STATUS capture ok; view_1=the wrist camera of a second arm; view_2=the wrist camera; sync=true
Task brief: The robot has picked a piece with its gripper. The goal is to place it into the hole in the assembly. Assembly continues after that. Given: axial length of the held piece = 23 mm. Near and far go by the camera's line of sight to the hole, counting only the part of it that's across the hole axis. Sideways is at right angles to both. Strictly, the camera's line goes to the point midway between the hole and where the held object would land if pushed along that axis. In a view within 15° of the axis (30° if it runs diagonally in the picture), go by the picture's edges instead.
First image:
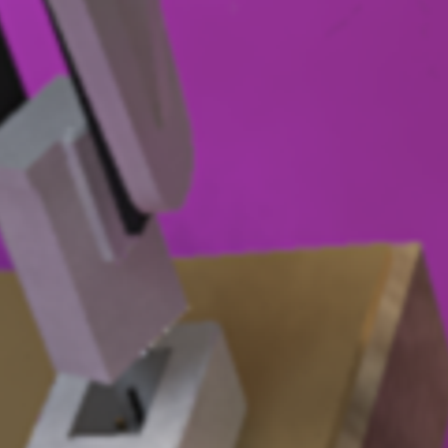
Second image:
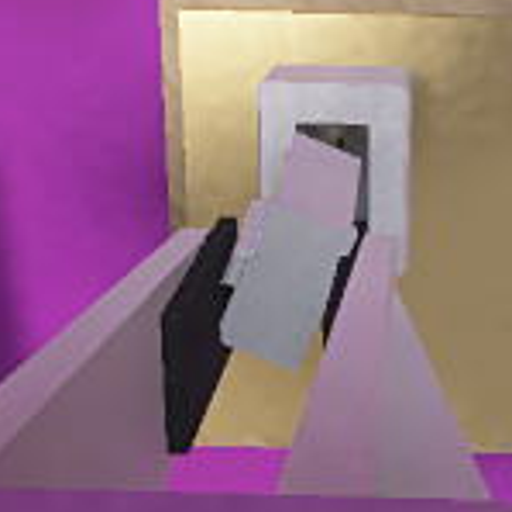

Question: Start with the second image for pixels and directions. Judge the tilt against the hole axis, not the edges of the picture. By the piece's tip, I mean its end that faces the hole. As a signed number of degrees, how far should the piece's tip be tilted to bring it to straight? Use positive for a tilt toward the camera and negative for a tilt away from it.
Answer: -2°
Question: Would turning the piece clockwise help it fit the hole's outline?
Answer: No.
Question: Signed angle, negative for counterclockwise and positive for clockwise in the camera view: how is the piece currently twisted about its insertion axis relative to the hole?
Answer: 23°
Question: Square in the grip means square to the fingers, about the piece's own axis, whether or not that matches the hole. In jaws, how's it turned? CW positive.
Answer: +23°
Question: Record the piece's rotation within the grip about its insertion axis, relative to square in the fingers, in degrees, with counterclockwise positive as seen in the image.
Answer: -23°
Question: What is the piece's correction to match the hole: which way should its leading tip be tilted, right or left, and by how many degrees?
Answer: Right, 3 degrees
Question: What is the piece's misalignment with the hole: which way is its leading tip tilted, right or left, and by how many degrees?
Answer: Left, 3 degrees
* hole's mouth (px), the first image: x=120, y=392
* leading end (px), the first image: x=123, y=342
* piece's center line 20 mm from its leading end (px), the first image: x=53, y=152
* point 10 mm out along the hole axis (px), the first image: x=88, y=307
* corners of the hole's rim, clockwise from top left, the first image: x=101, y=351, x=173, y=347, x=140, y=434, x=66, y=438
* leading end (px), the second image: x=305, y=197
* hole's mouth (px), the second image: x=332, y=182
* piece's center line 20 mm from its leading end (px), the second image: x=287, y=275
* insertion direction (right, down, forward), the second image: [0.00, -0.35, 0.94]
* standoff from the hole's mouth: 5.9 mm
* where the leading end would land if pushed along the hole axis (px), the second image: x=311, y=181
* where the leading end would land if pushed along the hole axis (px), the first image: x=141, y=391
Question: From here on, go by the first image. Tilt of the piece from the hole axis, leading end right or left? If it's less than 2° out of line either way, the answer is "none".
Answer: none
